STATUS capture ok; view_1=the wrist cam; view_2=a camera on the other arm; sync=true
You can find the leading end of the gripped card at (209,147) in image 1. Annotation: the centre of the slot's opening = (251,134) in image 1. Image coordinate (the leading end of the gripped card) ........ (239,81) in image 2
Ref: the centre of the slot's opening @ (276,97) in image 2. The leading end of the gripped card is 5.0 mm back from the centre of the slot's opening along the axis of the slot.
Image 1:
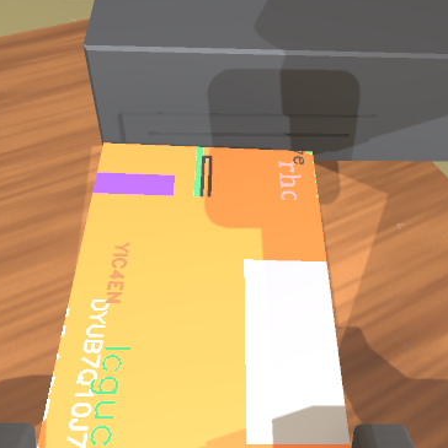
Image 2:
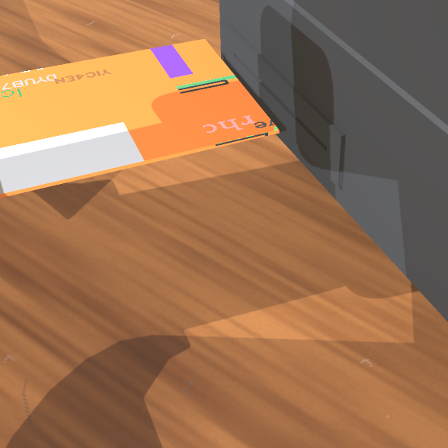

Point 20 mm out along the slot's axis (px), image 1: (257,193)
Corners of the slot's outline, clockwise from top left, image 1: (152,132), (346,133), (345,137), (152,135)
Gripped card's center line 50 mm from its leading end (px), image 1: (201,342)
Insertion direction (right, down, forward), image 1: [-0.07, -0.74, 0.67]
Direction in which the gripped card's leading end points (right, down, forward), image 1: [-0.01, -0.78, 0.63]
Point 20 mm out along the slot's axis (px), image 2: (200,112)
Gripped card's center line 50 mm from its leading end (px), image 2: (37,122)
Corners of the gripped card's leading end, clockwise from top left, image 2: (207,40), (277,126), (277,130), (207,43)
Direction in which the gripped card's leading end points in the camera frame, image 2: [0.89, -0.26, 0.37]
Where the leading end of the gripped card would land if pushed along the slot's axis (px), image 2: (257,78)
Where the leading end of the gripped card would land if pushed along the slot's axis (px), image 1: (209,134)
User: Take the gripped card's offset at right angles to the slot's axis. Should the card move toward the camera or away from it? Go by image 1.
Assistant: away
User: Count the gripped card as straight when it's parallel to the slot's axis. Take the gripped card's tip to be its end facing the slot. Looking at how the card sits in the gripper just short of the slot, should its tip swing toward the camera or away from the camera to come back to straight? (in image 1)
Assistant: Its tip should swing 3° away from the camera.
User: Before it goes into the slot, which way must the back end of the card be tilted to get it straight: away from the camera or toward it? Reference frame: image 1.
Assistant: The back end must be tilted 3° toward the camera.
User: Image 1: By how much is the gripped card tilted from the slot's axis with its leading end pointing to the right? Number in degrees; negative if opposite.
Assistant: 3
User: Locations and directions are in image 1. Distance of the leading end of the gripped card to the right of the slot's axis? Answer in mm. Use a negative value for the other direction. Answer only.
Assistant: -11
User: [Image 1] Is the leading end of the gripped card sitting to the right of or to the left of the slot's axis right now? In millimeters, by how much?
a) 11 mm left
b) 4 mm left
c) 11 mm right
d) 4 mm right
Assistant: a
